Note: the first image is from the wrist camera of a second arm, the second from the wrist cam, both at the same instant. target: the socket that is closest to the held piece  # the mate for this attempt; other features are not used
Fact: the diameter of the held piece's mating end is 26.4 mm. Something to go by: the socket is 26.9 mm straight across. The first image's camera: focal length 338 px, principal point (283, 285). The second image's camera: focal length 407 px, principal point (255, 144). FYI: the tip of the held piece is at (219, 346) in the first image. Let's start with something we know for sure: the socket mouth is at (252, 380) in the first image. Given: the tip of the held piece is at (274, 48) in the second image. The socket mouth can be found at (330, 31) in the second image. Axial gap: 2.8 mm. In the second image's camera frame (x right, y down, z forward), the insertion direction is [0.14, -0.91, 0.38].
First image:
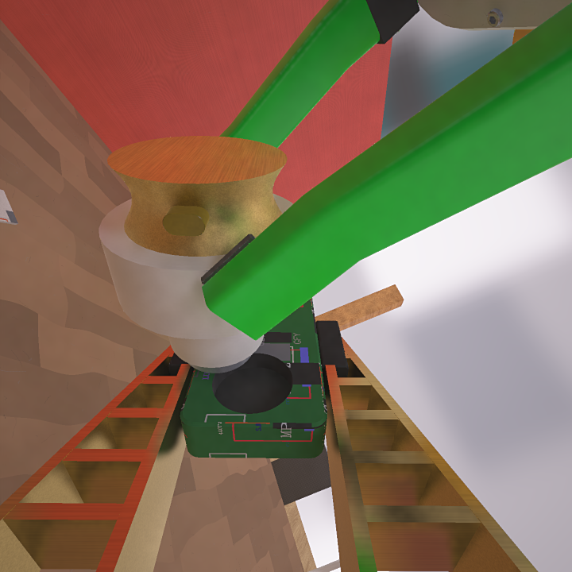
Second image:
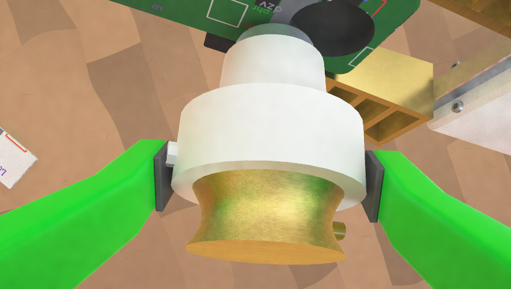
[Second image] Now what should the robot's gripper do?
Tilt the held piece's rear end 5 deg left, pivoting on its tip. Shift the held piece 17.4 mm right and 7.8 mm to the near side. Then guide it straight in.
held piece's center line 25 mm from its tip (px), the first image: (214, 291)
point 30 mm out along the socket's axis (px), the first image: (249, 305)
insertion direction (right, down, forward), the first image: [-0.01, 0.86, 0.51]
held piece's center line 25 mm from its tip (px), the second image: (271, 114)
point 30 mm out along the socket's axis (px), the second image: (322, 115)
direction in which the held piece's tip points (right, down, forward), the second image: [0.06, -0.92, 0.39]
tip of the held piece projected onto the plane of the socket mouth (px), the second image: (275, 41)
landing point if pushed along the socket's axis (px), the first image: (220, 352)
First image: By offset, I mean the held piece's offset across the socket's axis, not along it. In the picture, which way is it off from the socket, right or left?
left
